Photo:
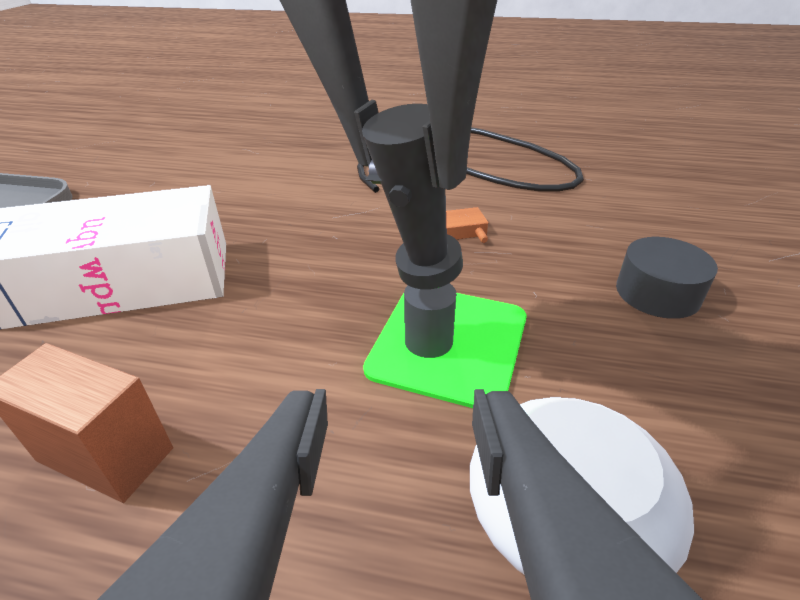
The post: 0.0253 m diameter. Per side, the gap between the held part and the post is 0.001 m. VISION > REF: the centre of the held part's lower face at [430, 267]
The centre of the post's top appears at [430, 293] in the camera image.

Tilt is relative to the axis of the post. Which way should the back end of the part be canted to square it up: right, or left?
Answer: It should be canted right.
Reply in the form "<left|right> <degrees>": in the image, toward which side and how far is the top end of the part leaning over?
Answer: left 10
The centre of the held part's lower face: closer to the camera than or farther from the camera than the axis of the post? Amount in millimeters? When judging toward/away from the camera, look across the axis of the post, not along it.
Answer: 0 mm
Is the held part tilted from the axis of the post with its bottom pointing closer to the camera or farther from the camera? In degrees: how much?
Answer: Farther, 7°
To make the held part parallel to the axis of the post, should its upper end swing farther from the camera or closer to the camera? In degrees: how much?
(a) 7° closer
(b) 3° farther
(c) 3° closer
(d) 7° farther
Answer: d
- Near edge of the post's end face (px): [429, 310]
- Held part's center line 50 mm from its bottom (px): [412, 172]
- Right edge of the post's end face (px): [456, 294]
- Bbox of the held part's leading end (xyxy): [398, 246, 462, 290]
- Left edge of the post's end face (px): [404, 292]
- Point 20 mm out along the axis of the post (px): [431, 258]
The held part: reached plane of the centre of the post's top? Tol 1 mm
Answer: No
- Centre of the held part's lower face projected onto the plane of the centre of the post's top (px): [429, 293]
